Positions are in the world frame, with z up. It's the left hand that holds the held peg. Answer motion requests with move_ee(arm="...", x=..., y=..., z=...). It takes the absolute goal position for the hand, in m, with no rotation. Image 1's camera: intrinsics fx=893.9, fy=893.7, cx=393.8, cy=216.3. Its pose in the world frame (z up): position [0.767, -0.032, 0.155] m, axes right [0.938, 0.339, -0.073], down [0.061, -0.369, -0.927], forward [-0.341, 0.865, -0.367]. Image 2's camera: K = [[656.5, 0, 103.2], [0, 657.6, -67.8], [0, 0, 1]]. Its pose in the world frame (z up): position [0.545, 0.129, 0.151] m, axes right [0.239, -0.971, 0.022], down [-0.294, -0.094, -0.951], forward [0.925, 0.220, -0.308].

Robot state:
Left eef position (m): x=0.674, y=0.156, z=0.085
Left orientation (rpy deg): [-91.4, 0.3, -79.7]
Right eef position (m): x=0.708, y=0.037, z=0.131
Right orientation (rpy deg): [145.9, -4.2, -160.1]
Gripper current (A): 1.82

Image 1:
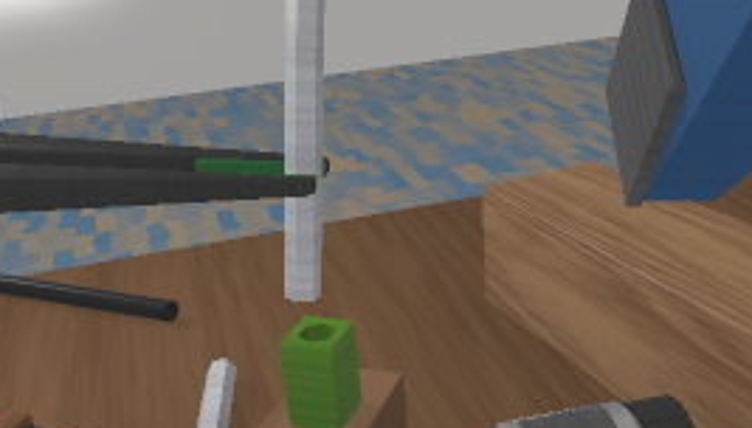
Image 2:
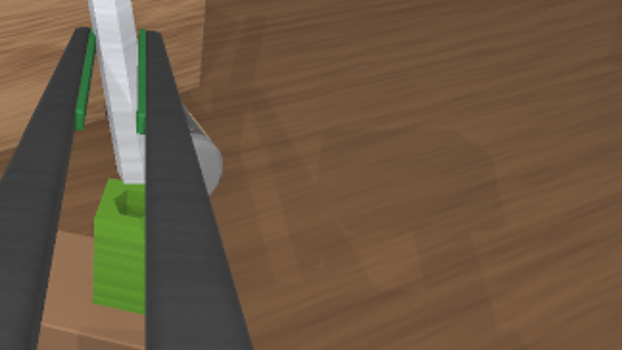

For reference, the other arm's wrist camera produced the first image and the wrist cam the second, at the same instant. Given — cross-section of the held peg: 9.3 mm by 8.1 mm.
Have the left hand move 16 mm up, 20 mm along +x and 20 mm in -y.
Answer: move_ee(arm="left", x=0.694, y=0.136, z=0.101)
